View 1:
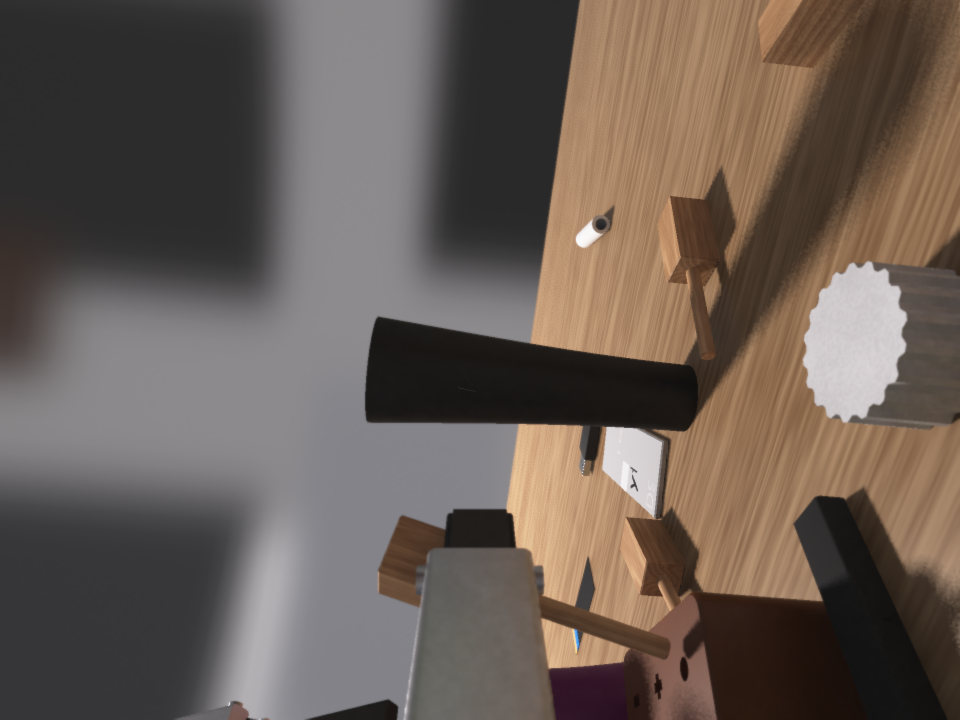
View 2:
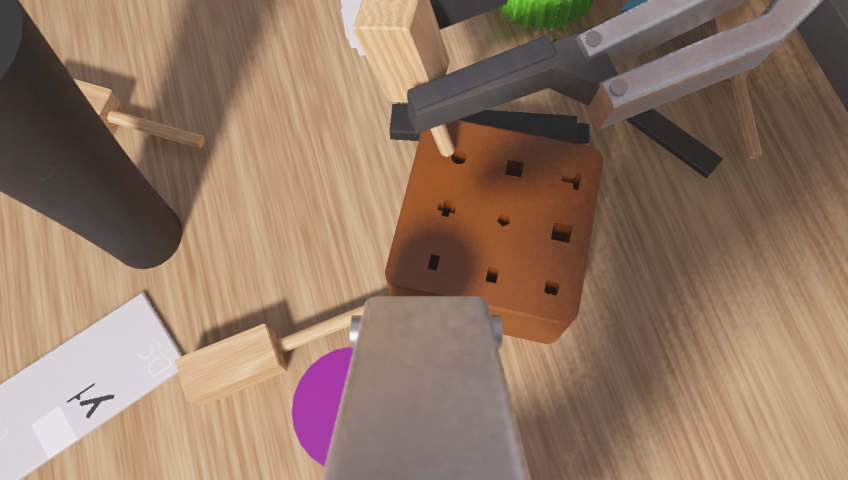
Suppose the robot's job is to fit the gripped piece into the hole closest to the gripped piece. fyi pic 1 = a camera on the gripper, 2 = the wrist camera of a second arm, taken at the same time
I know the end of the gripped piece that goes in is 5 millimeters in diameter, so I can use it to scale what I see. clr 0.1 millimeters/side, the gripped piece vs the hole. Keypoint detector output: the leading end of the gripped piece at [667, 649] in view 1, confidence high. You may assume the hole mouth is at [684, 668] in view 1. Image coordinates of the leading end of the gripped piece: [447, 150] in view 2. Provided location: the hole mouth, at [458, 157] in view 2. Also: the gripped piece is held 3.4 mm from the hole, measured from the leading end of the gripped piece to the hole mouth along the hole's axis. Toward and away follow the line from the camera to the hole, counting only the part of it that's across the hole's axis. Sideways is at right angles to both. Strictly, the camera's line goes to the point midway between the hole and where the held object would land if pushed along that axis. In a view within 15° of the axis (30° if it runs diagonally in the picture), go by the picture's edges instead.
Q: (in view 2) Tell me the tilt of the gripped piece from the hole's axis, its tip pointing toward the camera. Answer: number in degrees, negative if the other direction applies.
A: 4.1
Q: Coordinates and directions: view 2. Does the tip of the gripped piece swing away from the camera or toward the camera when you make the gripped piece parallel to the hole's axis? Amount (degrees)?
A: away, 4.1°
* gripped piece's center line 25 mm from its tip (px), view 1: [566, 614]
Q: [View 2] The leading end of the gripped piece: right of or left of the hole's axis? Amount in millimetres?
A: left, 4.0 mm
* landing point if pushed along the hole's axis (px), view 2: [447, 155]
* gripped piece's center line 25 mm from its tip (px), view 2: [430, 108]
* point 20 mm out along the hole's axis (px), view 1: [599, 662]
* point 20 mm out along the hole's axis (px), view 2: [461, 128]
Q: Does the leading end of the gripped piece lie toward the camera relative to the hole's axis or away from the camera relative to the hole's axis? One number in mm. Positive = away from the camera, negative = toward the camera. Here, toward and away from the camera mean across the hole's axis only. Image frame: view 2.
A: 0.5
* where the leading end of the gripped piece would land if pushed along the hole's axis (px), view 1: [681, 650]
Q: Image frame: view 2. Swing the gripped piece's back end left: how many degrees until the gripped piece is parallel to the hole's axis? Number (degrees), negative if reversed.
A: -13.5
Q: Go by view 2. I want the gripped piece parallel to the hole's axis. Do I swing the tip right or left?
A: left
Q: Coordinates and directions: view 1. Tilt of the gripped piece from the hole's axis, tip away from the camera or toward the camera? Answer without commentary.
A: toward
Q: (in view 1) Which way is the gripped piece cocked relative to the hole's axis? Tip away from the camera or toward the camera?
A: toward
